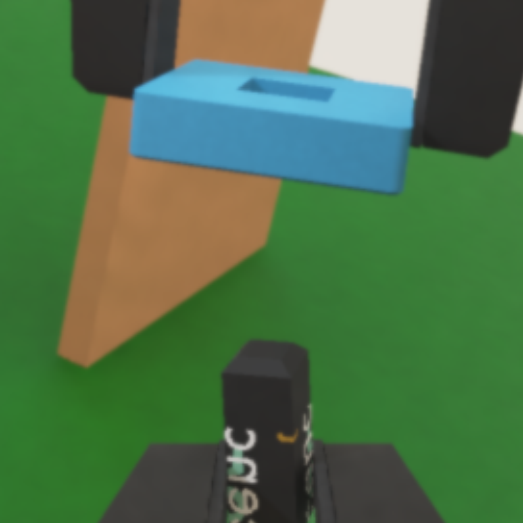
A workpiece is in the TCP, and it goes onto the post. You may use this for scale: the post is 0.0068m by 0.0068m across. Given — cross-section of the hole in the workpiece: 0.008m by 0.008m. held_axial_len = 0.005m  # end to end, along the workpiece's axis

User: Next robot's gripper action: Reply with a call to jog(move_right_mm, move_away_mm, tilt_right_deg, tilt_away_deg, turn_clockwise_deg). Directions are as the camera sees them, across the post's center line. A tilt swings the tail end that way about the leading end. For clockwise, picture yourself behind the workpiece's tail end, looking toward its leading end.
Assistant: jog(-2.2, 1.9, -9, 3, 8)
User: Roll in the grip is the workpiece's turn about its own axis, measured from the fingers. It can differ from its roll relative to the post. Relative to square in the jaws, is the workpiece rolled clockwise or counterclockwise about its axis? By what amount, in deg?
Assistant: Counterclockwise, 7.6°
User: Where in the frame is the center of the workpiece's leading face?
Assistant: (281, 148)
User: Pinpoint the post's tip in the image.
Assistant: (265, 349)
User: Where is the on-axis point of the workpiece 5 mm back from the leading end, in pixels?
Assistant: (287, 94)
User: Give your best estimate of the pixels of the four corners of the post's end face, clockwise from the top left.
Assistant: (250, 339), (293, 342), (281, 359), (236, 356)
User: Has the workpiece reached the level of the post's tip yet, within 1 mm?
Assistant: No
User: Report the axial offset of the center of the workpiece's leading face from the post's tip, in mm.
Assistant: 19.8 mm
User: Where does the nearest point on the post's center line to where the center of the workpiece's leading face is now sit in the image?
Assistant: (256, 145)
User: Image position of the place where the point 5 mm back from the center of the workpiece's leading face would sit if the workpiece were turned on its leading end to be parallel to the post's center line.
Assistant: (278, 93)
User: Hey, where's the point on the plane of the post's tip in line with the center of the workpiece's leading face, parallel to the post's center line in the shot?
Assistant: (289, 355)
